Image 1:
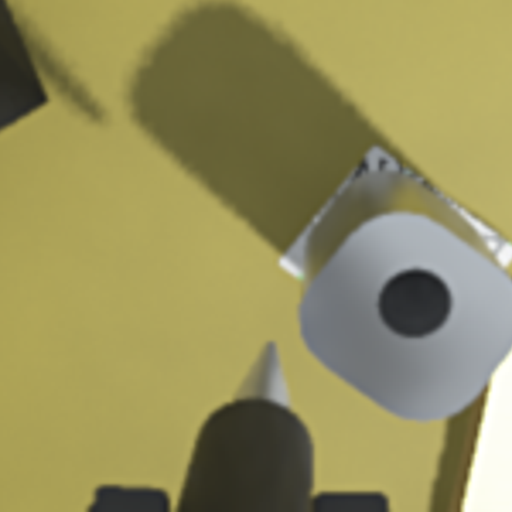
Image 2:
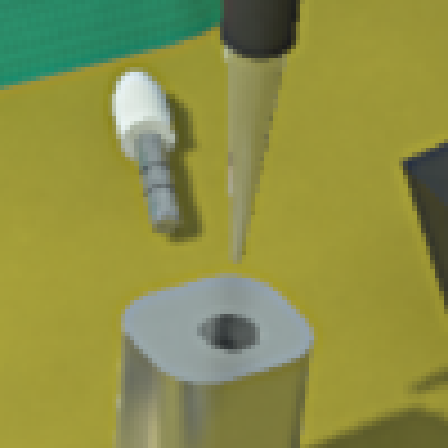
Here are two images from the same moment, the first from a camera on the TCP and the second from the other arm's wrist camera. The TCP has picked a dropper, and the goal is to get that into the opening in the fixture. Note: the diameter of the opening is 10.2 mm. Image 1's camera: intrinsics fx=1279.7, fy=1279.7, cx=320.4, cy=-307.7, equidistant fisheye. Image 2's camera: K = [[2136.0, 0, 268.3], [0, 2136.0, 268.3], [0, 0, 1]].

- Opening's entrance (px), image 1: (415, 303)
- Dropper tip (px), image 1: (270, 347)
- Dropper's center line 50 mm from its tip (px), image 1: (250, 473)
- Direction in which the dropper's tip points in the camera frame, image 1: [0.00, 0.24, 0.97]
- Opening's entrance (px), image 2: (230, 332)
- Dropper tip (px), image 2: (236, 260)
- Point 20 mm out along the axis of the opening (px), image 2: (240, 230)
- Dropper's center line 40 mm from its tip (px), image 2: (256, 54)
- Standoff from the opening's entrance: 0.0002 m
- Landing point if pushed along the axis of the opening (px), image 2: (236, 260)
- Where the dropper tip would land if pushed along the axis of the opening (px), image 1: (270, 347)
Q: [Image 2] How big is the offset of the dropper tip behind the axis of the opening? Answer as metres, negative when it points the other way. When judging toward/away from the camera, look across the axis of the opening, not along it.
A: 0.0208
